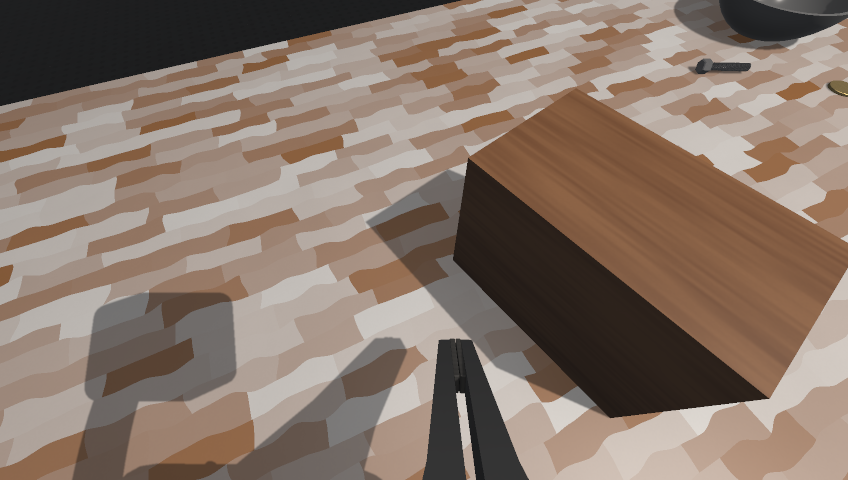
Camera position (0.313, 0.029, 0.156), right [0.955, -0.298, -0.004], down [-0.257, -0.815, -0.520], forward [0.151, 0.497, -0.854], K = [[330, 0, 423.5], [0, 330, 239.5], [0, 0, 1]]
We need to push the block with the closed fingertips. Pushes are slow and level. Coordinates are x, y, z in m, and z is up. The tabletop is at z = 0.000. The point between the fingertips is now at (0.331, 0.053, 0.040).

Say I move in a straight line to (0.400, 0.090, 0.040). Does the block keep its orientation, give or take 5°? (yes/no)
no

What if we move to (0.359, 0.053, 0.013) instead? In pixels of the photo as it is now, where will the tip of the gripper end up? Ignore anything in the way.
(512, 341)

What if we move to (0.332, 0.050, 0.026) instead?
(458, 361)

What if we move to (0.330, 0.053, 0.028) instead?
(450, 354)

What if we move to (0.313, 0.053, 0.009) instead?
(408, 377)

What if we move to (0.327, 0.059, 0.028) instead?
(437, 342)

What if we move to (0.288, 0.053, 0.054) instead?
(318, 380)

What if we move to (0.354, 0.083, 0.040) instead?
(484, 255)
